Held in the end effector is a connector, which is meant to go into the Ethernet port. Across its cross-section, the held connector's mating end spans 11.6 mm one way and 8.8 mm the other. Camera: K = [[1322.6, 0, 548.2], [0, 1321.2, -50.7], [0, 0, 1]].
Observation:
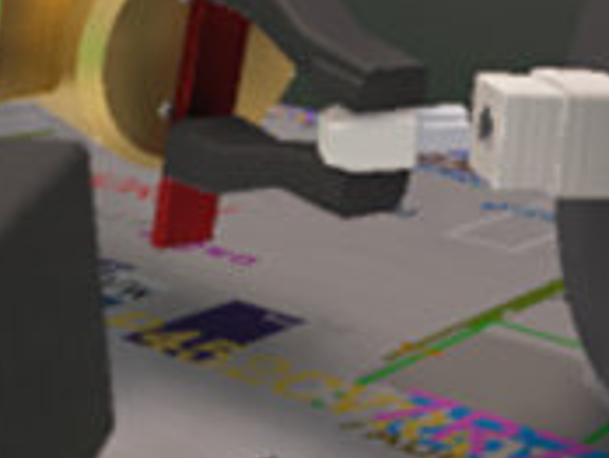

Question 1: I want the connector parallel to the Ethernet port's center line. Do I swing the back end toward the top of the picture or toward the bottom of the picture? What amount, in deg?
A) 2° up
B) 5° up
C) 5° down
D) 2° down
B
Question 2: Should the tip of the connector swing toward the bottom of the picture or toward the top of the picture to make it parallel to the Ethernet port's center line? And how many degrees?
5° down
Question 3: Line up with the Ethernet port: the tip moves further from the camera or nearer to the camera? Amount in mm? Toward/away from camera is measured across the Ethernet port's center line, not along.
Unclear from this view: probably between 11.0 mm nearer and 3.0 mm further. I'd look again from closer, or from another side.
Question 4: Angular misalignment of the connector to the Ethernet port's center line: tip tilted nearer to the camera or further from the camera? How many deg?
3° further
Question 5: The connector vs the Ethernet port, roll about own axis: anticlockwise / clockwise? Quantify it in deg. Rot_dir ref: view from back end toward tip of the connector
Unclear from this view: somewhere between 28° clockwise and 9° anticlockwise. A closer look or another angle would help.
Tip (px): [464, 129]
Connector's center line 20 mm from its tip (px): [389, 133]
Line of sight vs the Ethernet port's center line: 73°
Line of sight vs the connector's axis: 72°
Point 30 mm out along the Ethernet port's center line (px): [371, 125]
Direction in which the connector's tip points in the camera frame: [0.93, 0.00, 0.38]
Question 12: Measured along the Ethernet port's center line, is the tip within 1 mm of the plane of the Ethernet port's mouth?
No
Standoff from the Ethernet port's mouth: 5.6 mm
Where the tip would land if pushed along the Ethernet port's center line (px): [485, 130]
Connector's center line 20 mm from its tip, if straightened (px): [388, 127]
